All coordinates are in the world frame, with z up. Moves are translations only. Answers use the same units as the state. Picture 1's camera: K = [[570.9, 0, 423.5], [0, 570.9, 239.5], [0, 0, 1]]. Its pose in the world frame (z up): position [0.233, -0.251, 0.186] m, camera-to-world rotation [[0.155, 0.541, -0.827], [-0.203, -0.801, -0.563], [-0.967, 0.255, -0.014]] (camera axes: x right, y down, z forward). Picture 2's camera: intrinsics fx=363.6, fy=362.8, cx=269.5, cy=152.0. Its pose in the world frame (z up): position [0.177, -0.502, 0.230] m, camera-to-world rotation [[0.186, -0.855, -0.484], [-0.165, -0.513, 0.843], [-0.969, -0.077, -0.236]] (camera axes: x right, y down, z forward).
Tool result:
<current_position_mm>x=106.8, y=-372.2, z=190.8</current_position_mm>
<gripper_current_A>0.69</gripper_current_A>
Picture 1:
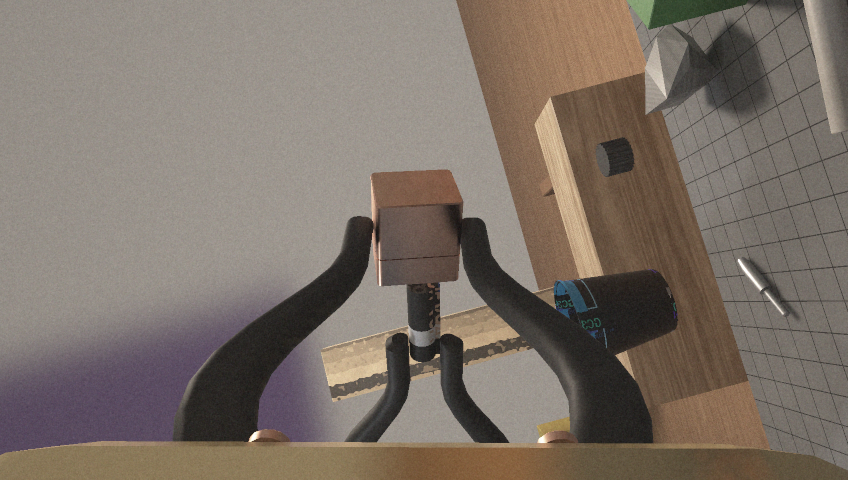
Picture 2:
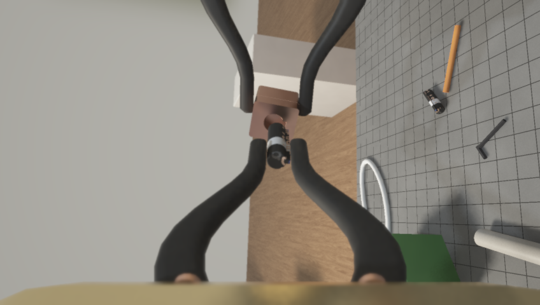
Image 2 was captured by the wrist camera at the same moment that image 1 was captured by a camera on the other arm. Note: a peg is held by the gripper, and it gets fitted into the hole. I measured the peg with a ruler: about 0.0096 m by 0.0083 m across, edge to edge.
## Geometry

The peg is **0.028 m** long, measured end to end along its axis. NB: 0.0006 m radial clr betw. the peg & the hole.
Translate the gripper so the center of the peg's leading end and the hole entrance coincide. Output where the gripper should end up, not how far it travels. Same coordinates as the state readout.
x=106.7, y=-364.7, z=191.1

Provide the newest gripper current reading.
0.69 A
